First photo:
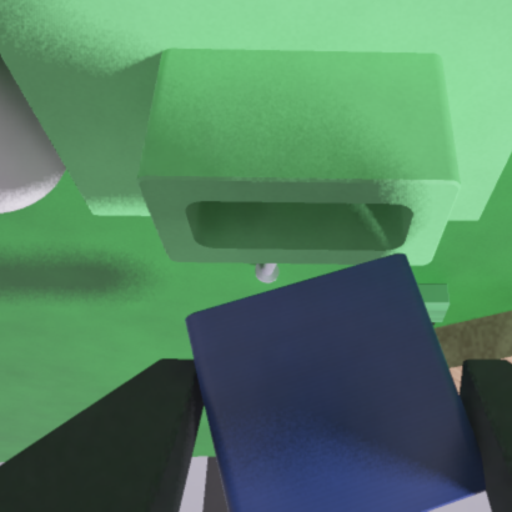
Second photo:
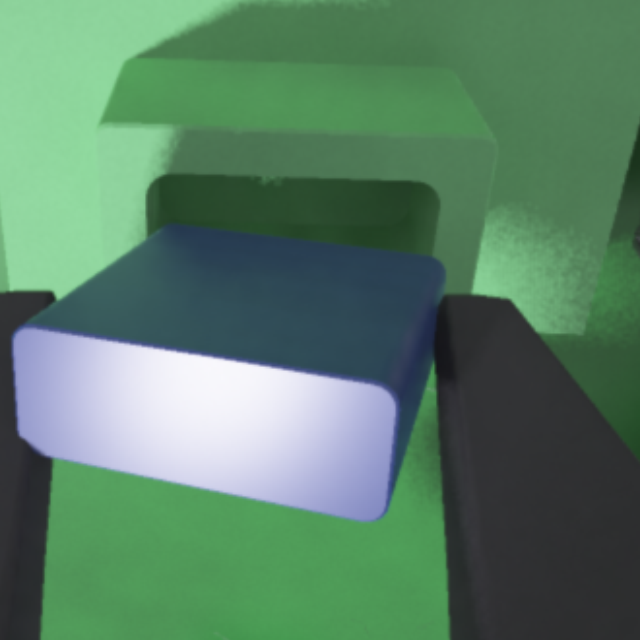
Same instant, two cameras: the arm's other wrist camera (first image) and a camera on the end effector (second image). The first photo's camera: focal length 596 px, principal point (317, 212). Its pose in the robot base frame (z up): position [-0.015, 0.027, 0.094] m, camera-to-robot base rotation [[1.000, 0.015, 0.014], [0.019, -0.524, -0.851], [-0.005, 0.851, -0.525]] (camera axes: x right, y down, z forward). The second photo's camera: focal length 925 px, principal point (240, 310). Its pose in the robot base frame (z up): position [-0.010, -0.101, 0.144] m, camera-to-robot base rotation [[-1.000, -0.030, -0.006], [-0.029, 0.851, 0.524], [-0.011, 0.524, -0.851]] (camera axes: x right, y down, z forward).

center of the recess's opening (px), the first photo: (299, 227)
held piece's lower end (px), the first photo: (298, 292)
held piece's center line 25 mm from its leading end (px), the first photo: (353, 475)
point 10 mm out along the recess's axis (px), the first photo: (298, 287)
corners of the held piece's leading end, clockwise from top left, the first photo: (181, 315), (407, 249), (395, 273), (197, 332)
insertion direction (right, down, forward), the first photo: [0.01, -0.85, 0.52]
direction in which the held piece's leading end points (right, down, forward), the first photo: [-0.29, -0.89, 0.35]
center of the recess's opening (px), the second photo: (290, 234)
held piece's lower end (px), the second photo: (294, 291)
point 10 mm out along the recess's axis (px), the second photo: (294, 276)
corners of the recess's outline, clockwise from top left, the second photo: (144, 172), (444, 181), (426, 291), (147, 283)
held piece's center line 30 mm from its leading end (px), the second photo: (196, 416)
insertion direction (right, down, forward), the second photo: [0.01, -0.52, 0.85]
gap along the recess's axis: 11.4 mm
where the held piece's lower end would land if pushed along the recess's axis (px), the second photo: (290, 242)
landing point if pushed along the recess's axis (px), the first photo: (299, 223)

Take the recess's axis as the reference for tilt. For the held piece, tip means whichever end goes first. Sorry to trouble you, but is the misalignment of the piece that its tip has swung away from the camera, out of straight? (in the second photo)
Yes

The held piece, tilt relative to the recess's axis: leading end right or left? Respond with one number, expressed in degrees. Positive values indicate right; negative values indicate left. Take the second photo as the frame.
16

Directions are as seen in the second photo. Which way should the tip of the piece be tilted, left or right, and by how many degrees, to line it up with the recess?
Left, 16 degrees

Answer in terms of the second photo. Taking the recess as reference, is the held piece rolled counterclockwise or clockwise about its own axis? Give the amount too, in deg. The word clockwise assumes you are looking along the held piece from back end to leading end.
counterclockwise, 1°

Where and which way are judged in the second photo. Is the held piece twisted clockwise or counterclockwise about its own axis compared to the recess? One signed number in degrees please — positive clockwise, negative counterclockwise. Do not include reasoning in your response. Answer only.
-1

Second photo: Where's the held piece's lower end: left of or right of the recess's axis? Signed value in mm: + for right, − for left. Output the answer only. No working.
-0.1

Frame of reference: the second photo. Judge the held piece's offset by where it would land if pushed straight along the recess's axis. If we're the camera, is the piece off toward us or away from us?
away from us
